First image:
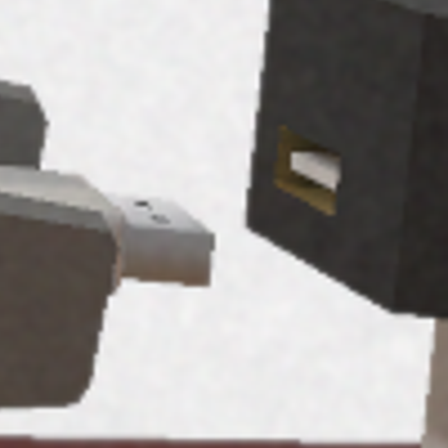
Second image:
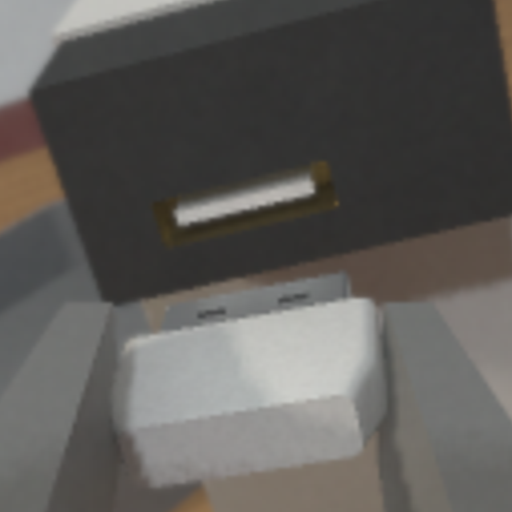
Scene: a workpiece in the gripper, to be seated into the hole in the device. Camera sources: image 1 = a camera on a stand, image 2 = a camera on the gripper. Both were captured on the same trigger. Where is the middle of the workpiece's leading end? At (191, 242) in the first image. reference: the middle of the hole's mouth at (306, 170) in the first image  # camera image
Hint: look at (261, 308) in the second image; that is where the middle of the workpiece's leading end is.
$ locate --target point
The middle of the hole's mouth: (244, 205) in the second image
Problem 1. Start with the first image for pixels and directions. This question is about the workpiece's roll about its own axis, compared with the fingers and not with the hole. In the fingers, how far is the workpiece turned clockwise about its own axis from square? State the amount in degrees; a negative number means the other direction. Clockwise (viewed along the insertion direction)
-14

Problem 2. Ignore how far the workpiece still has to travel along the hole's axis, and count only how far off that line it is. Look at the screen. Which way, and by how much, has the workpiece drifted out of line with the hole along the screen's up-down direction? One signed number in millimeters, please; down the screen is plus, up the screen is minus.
+8.5 mm

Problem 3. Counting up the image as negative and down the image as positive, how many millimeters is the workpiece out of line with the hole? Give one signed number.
+8.5 mm
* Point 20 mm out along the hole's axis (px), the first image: (120, 151)
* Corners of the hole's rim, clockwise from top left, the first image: (280, 126), (340, 154), (333, 216), (274, 184)
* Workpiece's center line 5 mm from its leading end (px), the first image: (144, 238)
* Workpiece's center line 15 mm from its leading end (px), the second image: (250, 373)
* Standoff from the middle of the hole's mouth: 11.4 mm
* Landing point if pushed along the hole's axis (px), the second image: (263, 268)
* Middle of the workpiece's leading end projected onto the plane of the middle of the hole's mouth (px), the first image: (297, 252)

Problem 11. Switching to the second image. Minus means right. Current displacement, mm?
-2.9 mm

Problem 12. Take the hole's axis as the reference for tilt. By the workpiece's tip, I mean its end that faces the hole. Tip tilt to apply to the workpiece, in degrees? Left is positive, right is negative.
+3°

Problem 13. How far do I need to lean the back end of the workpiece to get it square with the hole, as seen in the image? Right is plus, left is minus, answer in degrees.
3°
